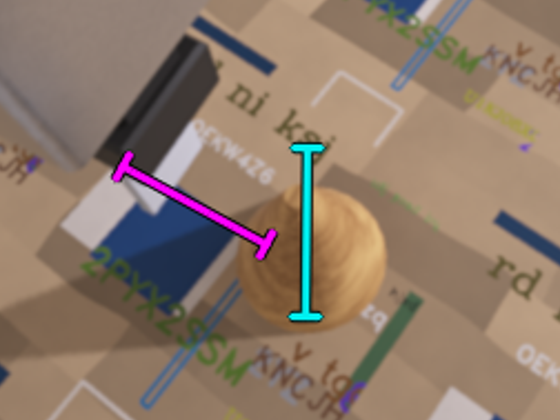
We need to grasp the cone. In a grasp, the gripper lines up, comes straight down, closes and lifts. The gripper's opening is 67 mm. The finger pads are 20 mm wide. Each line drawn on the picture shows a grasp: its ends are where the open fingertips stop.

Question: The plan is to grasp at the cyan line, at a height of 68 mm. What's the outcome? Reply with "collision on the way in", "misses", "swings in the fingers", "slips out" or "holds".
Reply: holds
